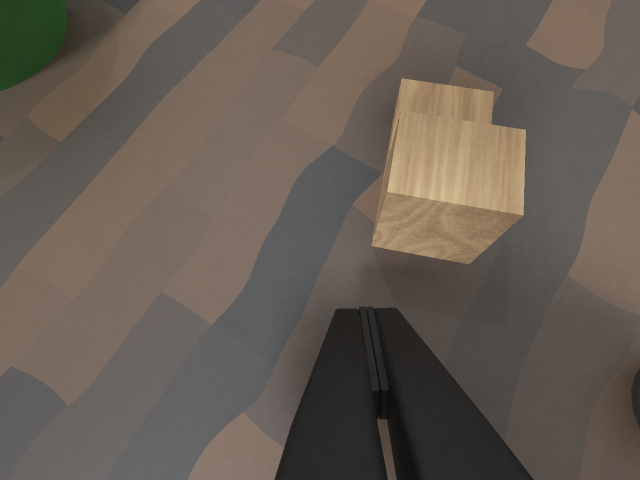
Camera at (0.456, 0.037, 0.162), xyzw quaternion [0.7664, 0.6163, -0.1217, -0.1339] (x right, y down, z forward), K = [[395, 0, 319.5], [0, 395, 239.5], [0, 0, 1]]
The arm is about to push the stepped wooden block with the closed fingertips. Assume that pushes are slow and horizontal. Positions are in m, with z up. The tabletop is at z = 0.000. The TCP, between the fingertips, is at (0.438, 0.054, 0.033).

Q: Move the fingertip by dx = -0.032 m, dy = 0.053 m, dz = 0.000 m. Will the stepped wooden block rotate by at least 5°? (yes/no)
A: yes
